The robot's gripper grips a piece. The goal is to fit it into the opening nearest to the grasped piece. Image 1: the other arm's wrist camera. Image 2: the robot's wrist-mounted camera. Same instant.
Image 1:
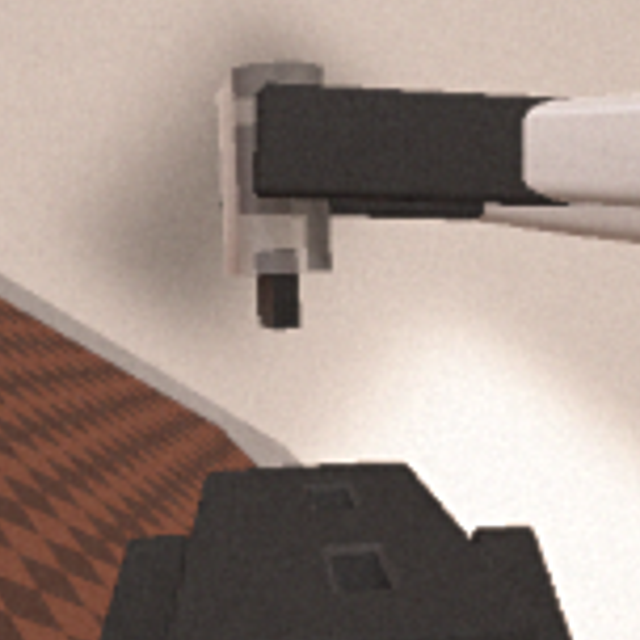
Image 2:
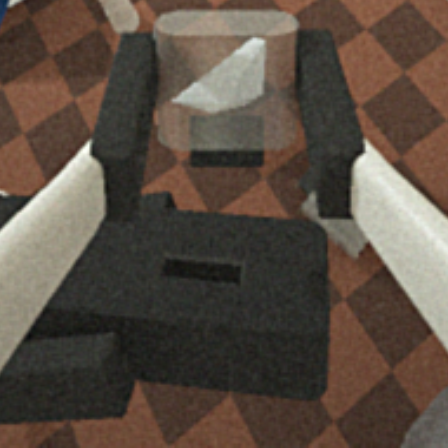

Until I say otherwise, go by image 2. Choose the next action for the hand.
Twist the piece 7° clockwise, as seen from its rear end. Move the piece 5.5 mm left and 5.1 mm towards the camera. Then guide it straight in.
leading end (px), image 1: (278, 327)
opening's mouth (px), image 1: (332, 495)
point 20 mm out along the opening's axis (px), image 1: (325, 339)
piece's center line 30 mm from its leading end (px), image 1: (268, 98)
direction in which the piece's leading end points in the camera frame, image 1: [0.05, 1.00, 0.01]
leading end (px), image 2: (226, 162)
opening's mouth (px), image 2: (201, 267)
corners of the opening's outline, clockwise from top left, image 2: (164, 255), (242, 262), (239, 280), (160, 273)
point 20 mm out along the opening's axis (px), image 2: (200, 185)
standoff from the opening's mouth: 21.6 mm
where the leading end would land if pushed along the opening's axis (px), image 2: (226, 249)
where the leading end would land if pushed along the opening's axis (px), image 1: (286, 491)

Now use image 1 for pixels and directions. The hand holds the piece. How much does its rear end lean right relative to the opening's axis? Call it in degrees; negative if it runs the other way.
0
